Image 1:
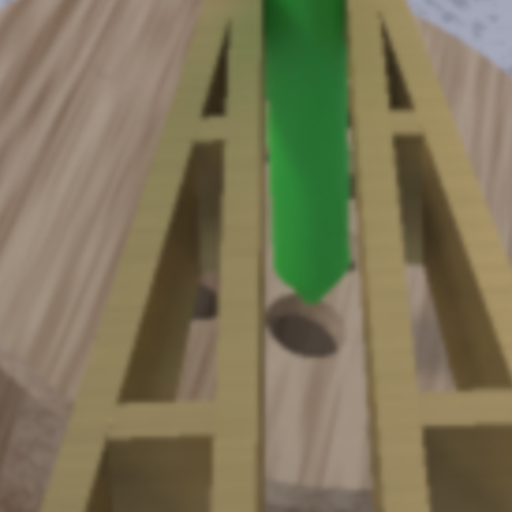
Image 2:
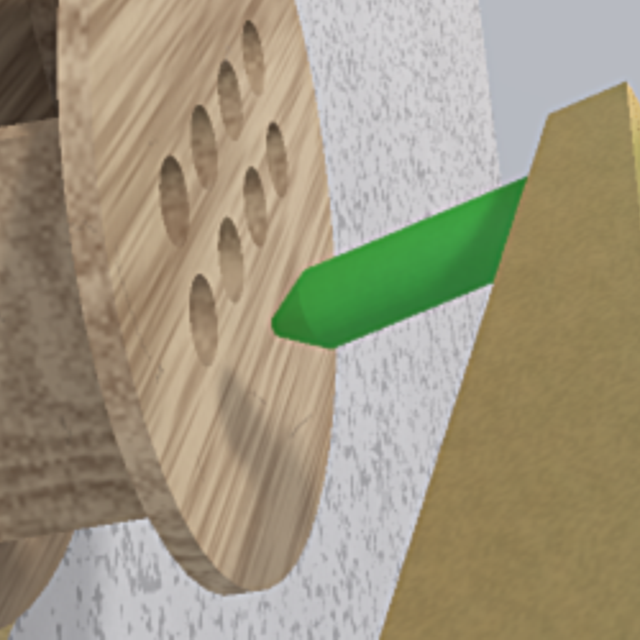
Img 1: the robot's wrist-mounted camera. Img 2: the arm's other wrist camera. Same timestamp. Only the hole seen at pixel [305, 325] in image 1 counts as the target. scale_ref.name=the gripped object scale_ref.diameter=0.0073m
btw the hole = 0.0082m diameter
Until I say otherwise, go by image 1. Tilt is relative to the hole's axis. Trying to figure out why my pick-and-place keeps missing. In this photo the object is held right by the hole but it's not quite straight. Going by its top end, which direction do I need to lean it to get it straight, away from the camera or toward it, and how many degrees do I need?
Away from the camera, 4°
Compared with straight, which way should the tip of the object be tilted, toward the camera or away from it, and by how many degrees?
Toward the camera, 4°
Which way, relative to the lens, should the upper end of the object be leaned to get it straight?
Away from the lens
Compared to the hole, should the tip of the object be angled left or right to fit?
Left.
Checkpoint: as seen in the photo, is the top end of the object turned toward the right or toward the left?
left
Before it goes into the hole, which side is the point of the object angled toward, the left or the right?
It's angled toward the right.
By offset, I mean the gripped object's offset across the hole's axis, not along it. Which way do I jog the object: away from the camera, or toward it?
away
